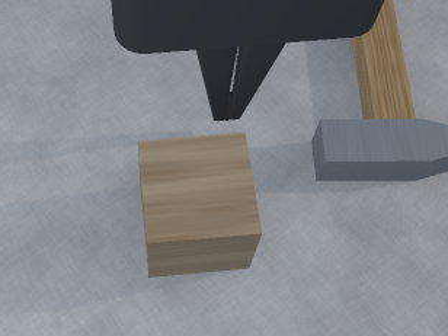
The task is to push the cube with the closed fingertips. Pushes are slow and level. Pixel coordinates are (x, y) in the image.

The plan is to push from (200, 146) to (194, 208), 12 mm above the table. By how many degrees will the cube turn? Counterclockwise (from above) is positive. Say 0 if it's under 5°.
0
